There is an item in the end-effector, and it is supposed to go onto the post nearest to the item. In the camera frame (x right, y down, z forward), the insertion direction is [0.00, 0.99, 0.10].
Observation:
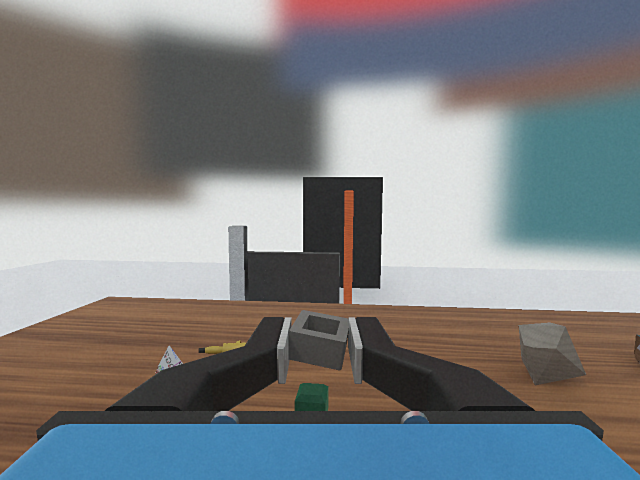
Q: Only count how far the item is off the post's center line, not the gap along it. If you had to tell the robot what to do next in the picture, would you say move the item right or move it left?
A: I'd say move it left.
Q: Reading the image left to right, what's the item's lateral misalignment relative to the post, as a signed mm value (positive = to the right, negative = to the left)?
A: +2.1 mm
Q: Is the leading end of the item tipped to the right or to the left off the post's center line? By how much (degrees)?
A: Left, 6.7°
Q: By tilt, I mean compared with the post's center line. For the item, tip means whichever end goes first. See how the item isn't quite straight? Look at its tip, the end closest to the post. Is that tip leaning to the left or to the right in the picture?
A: Left
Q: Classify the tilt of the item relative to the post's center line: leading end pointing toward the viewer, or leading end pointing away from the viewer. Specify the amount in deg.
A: Away, 4.8°
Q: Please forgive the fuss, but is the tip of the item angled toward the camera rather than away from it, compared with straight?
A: No
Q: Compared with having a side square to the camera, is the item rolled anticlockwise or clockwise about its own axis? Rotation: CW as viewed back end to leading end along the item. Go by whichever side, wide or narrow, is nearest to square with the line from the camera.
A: Clockwise
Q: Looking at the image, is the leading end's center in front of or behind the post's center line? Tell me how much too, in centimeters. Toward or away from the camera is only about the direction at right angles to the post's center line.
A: In front, 0.42 cm
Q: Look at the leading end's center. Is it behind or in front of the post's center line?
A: In front
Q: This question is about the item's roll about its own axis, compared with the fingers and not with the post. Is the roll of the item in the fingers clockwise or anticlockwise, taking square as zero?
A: Clockwise
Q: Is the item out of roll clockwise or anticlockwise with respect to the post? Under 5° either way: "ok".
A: ok
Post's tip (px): (312, 388)
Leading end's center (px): (318, 351)
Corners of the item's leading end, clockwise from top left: (299, 334), (346, 344), (341, 371), (285, 359)
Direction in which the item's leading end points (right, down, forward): [-0.12, 0.98, 0.18]
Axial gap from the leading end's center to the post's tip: 1.62 cm
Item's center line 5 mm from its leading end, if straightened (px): (318, 337)
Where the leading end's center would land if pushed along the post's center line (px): (318, 395)
